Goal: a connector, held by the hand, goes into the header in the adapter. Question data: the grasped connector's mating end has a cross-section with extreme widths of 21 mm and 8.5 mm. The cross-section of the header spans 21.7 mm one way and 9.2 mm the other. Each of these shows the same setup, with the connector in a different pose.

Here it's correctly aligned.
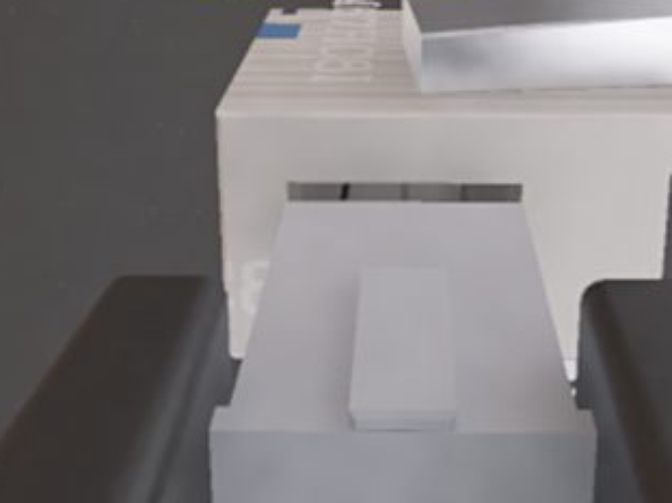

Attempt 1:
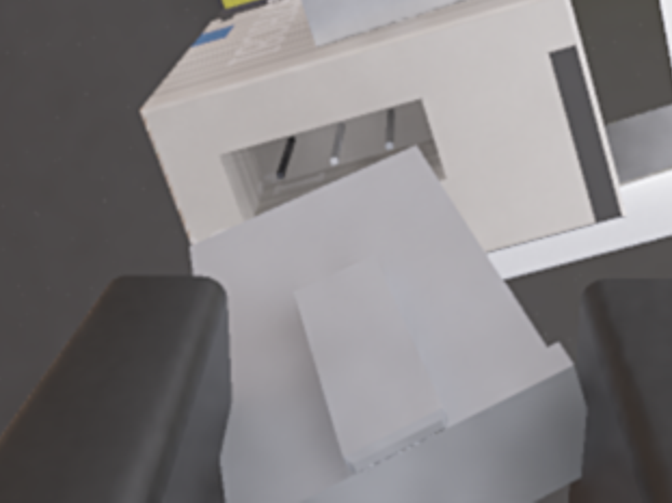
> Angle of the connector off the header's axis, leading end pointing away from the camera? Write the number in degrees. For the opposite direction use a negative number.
-2.4
